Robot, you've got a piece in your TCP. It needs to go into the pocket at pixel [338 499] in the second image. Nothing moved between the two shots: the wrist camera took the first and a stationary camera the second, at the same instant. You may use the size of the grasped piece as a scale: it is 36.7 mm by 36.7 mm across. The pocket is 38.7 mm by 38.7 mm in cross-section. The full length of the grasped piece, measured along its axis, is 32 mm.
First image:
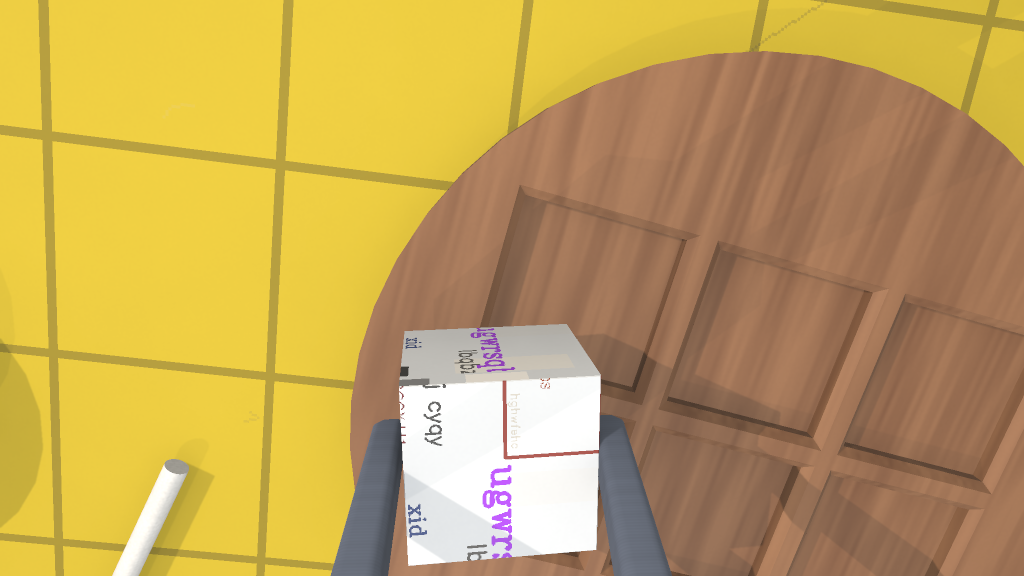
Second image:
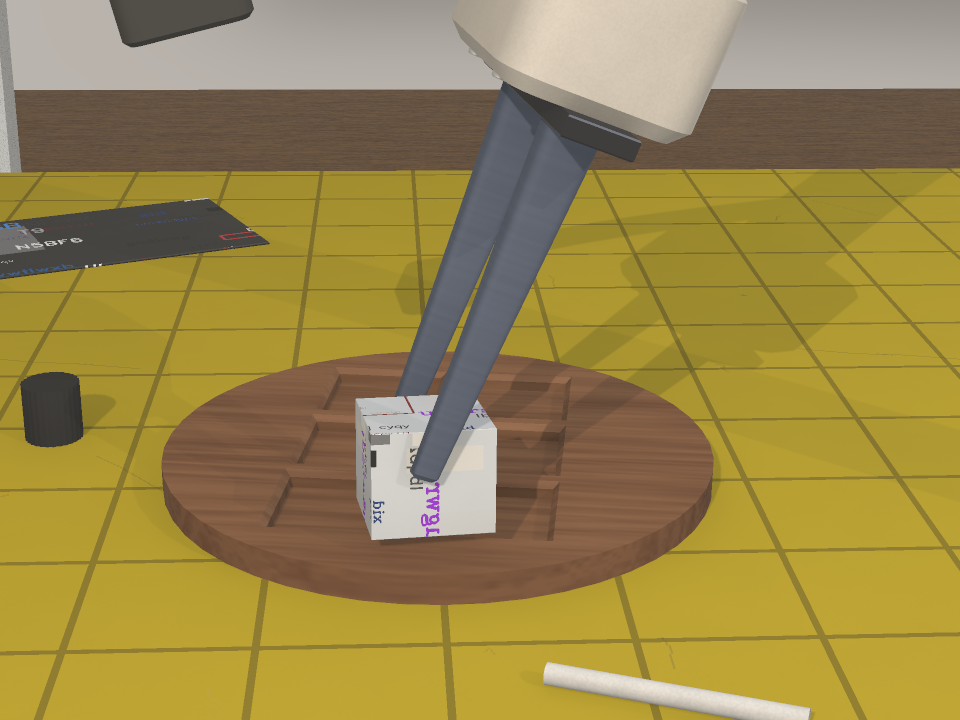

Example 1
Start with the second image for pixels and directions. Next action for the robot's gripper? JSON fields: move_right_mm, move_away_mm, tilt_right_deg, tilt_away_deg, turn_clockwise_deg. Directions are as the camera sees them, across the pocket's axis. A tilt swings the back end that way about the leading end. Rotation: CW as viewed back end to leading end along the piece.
{"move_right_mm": -26.2, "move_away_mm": 19.2, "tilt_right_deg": 0, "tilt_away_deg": -5, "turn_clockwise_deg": 16}
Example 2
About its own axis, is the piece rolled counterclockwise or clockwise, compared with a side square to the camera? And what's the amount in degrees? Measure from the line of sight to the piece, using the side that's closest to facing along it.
Counterclockwise, 9.2°
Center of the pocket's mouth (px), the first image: (583, 299)
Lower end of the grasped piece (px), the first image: (488, 402)
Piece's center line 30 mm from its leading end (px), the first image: (501, 467)
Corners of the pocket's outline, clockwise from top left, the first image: (526, 195), (689, 241), (636, 395), (480, 355)
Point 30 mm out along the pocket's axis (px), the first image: (605, 339)
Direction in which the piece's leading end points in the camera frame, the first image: [-0.12, -0.24, 0.96]
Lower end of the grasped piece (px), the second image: (424, 514)
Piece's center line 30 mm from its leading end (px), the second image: (424, 420)
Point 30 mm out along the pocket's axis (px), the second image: (336, 410)
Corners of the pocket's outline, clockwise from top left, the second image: (290, 471), (408, 476), (391, 530), (264, 523)
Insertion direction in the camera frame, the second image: [-0.01, 0.94, 0.35]
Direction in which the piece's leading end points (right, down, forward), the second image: [-0.01, 0.96, 0.26]
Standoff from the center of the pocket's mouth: 3.5 mm
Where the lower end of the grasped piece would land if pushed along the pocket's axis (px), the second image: (424, 525)
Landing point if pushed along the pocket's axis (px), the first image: (488, 396)
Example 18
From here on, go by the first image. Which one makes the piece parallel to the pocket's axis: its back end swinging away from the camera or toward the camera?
Toward
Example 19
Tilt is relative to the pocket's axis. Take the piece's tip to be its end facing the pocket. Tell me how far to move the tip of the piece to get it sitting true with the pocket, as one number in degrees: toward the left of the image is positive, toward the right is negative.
-4.9°
